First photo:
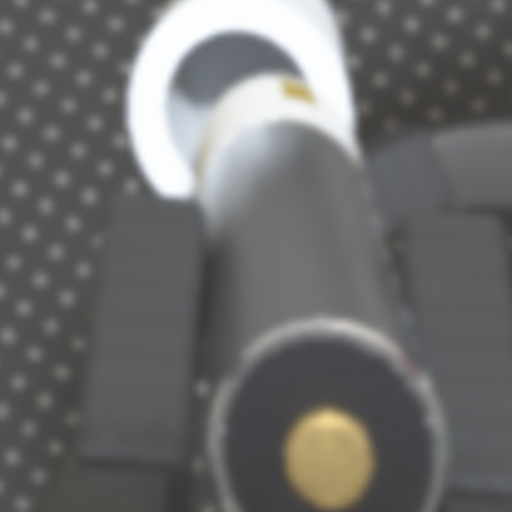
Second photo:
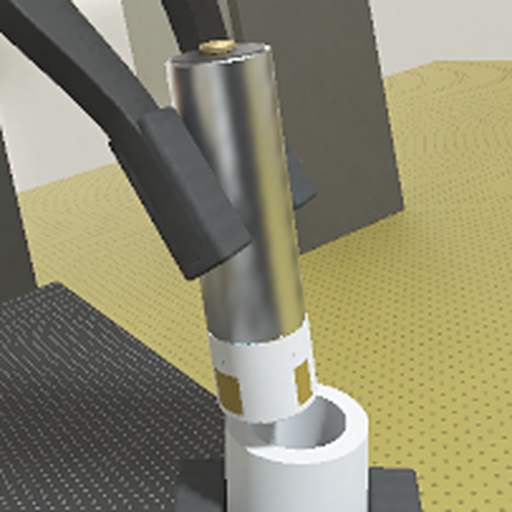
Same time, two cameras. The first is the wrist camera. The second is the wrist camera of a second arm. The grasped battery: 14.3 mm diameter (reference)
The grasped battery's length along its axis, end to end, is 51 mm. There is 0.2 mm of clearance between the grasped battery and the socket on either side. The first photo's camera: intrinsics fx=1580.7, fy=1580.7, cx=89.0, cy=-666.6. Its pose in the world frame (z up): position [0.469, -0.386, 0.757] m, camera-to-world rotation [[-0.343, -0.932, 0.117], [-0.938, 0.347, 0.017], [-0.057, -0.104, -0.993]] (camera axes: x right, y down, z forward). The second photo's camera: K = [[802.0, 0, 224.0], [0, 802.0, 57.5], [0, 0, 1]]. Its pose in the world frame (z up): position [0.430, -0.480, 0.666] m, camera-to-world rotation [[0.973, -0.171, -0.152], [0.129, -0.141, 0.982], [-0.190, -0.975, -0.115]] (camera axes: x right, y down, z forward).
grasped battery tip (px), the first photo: (277, 158)
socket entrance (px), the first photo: (239, 110)
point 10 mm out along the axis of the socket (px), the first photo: (235, 133)
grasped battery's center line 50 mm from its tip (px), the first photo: (328, 452)
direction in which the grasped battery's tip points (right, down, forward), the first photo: [0.06, 0.16, 0.99]
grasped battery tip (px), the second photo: (267, 395)
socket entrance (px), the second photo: (296, 418)
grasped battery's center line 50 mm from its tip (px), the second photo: (217, 52)
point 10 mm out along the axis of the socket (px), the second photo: (296, 354)
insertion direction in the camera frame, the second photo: [0.01, 0.99, 0.13]
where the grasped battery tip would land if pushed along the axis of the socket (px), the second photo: (268, 426)
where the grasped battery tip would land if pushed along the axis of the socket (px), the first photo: (278, 146)

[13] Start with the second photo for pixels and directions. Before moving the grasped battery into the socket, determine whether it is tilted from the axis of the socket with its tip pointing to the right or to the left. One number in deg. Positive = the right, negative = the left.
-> 7

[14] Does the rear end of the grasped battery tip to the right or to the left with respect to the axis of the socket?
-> left

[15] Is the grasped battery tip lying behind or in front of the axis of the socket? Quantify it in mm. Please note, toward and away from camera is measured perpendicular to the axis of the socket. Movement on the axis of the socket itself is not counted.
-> in front, 2.1 mm

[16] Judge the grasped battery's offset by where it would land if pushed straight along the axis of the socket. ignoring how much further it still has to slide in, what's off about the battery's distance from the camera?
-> it's too close

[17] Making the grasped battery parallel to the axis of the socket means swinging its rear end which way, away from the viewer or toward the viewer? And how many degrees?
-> away, 1°

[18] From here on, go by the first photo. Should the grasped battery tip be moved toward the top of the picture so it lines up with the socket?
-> yes
